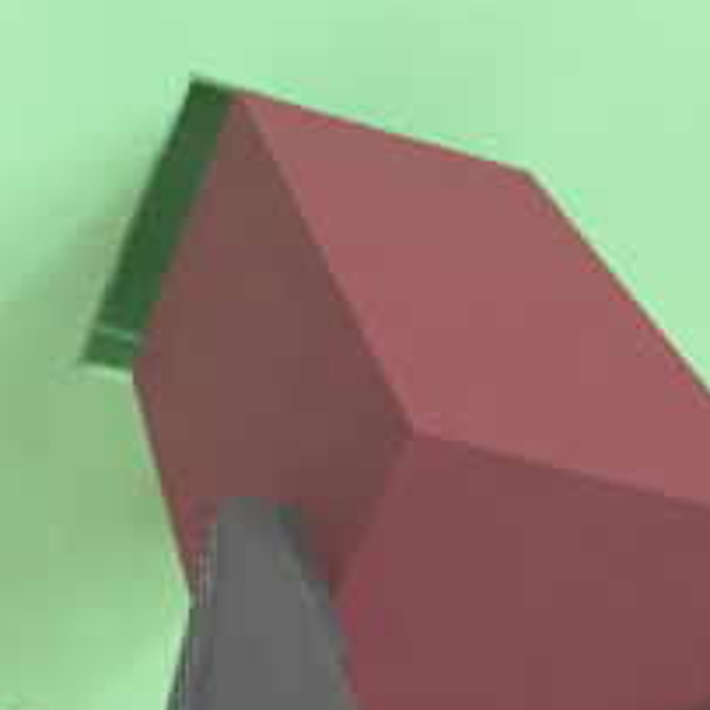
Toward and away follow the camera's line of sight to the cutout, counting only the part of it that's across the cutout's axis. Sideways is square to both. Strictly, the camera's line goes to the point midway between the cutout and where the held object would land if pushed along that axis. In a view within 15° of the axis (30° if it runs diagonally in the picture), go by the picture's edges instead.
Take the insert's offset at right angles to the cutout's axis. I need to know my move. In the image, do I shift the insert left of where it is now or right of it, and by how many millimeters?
Left of it, 4.4 mm

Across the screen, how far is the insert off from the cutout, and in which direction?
4.4 mm to the right
